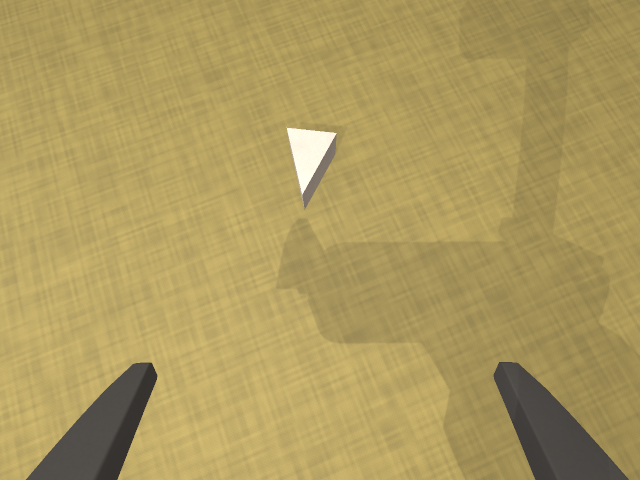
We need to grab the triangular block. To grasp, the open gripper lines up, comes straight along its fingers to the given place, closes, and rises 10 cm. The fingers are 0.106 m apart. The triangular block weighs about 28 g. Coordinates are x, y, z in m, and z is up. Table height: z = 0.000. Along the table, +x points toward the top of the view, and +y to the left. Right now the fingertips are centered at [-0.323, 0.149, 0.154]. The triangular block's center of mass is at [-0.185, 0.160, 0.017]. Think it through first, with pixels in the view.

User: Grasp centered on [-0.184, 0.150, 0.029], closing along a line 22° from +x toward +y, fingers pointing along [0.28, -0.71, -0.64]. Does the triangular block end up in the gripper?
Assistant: Open fingertips: [297, 94] and [351, 216]
Their height above the table: 0.029 m
Way in: clear.
The fingers overlap it by 0.011 m from their tips.
They meet a corner or a slope.
That's too steep for friction to hold.
Answer: No
